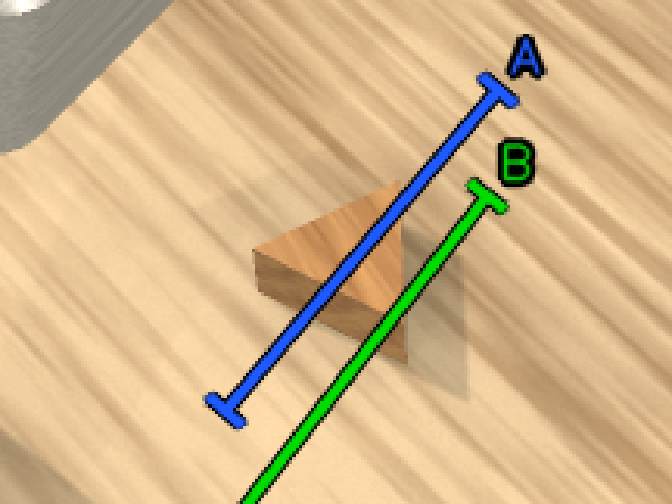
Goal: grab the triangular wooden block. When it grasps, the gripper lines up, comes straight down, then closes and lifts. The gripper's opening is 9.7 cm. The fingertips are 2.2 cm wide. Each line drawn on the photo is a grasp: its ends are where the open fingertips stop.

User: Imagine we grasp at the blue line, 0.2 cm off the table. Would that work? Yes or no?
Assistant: Yes
